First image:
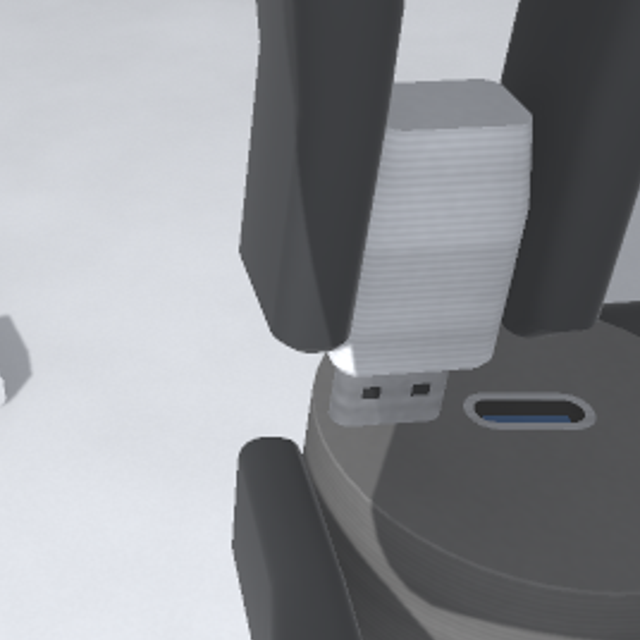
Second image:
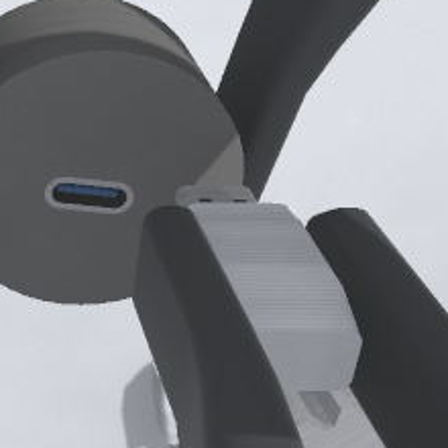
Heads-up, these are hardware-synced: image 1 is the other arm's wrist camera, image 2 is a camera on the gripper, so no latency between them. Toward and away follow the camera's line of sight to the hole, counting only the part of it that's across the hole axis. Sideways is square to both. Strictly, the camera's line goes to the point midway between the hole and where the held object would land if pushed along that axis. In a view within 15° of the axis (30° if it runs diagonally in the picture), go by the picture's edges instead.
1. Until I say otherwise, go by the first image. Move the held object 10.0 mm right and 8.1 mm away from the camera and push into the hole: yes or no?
No. Roll the held object 6.5 deg clockwise, as seen from its back end. Then make that move, and push it straight in.
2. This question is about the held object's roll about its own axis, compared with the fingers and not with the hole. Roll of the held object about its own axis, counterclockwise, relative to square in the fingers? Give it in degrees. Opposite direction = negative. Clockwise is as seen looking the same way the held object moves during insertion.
0.0
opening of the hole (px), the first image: (529, 411)
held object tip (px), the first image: (383, 414)
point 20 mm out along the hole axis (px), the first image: (591, 188)
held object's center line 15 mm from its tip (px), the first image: (416, 245)
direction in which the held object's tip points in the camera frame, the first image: [0.00, 0.84, 0.54]
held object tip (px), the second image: (212, 194)
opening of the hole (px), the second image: (89, 195)
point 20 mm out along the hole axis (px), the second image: (128, 314)
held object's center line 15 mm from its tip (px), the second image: (258, 282)
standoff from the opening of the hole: 2.5 mm
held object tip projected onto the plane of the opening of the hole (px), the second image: (205, 181)
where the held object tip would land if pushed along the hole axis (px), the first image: (378, 440)
